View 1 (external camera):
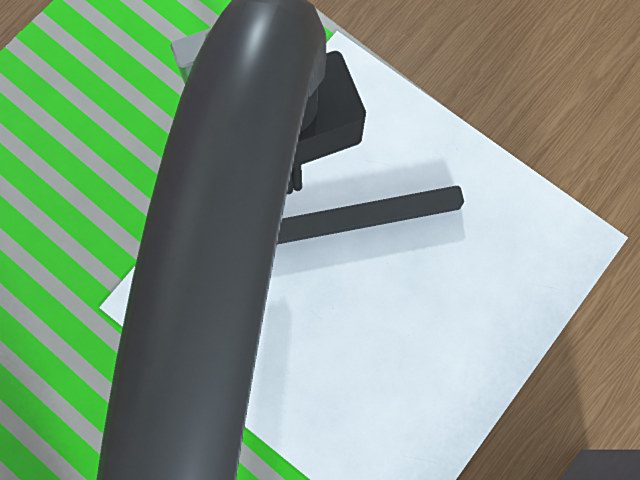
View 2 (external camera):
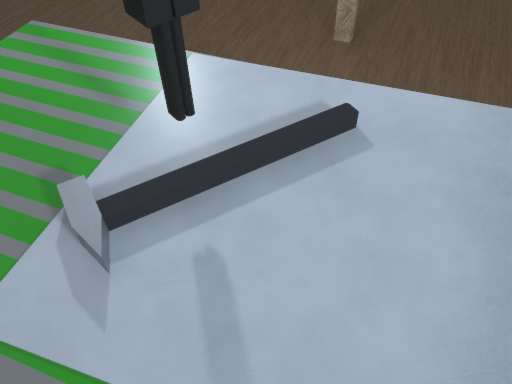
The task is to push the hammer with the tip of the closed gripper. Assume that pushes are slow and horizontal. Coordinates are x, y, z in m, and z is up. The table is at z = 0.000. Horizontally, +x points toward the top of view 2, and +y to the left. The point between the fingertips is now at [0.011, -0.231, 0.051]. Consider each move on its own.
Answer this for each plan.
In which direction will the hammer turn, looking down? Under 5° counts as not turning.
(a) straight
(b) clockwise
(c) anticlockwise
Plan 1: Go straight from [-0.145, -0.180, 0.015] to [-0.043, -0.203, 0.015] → c
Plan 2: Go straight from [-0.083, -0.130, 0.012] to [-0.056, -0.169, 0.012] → a
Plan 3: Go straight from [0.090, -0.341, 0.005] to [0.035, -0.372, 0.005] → b
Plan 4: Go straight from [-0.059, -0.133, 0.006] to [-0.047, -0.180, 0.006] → a
